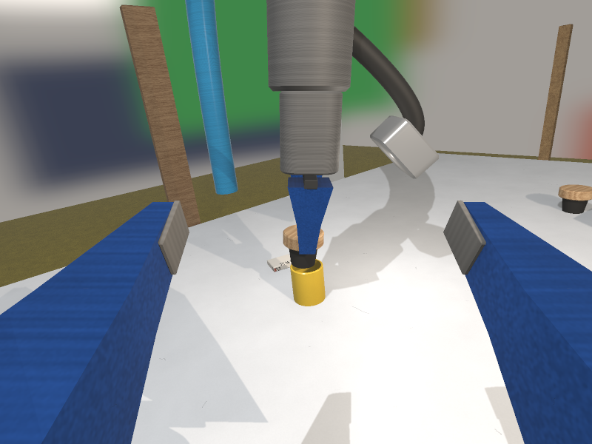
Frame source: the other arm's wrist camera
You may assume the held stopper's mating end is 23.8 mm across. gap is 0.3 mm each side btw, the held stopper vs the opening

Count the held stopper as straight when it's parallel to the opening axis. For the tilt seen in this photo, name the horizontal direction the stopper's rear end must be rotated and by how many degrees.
Left, 6°
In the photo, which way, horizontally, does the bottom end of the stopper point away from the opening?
Left
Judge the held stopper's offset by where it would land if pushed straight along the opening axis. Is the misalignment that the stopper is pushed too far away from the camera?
Yes
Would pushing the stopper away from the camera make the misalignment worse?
Yes
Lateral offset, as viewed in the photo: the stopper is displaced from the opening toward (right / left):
Left
